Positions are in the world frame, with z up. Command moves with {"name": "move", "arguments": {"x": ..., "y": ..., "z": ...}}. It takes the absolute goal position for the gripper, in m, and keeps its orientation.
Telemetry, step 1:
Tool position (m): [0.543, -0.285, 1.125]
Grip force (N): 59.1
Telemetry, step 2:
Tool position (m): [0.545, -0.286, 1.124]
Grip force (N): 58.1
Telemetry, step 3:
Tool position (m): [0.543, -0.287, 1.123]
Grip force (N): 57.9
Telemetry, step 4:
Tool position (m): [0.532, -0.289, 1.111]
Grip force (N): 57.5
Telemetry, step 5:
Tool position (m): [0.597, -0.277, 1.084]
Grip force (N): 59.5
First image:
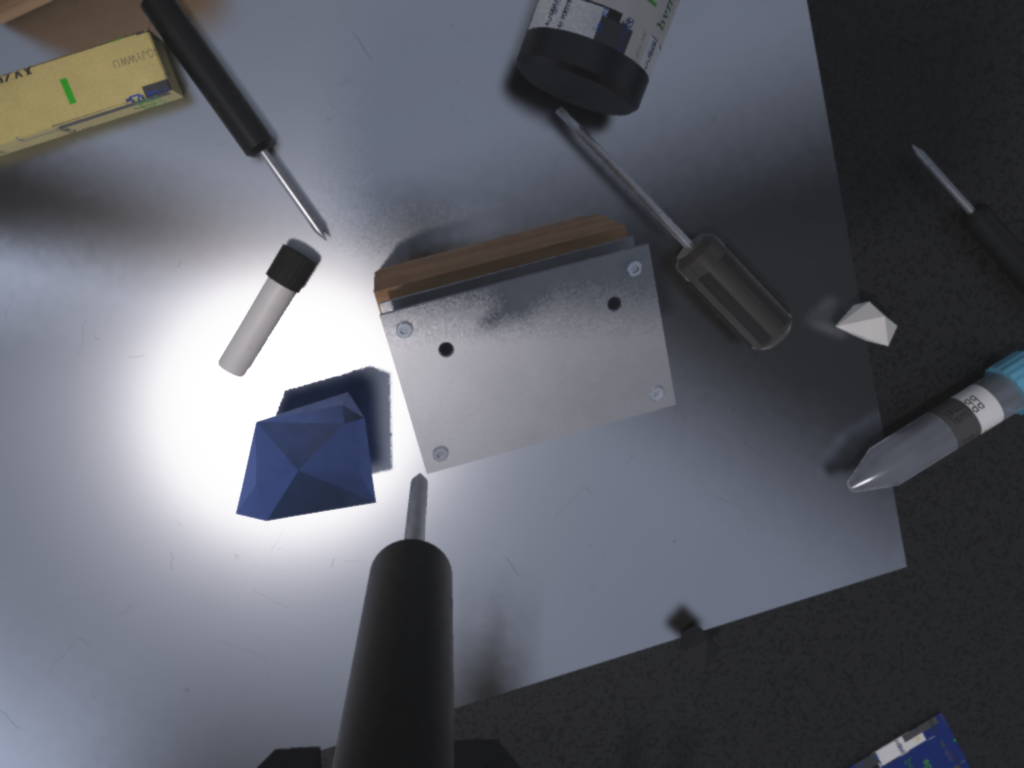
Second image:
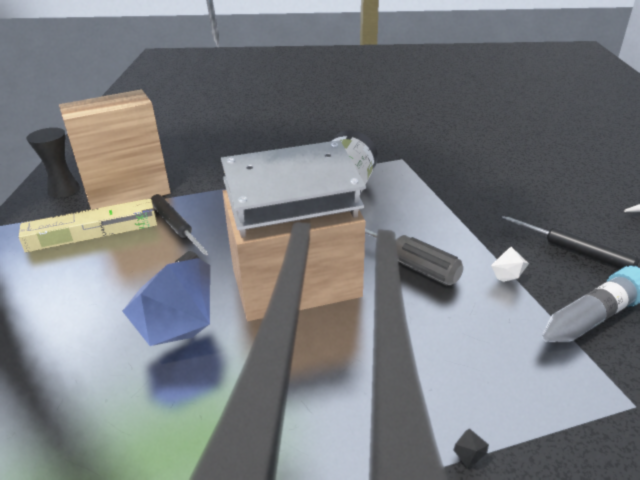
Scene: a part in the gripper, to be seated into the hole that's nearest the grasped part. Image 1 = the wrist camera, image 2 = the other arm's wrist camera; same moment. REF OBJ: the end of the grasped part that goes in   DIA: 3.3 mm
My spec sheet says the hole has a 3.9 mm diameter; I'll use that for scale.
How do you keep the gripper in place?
{"name": "move", "arguments": {"x": 0.597, "y": -0.277, "z": 1.084}}
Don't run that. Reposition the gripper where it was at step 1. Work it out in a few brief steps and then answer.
Now at [0.597, -0.277, 1.084]
Move by [-0.054, -0.008, 0.041]
x: 0.597 - 0.054 = 0.543
y: -0.277 - 0.008 = -0.285
z: 1.084 + 0.041 = 1.125
=> {"name": "move", "arguments": {"x": 0.543, "y": -0.285, "z": 1.125}}
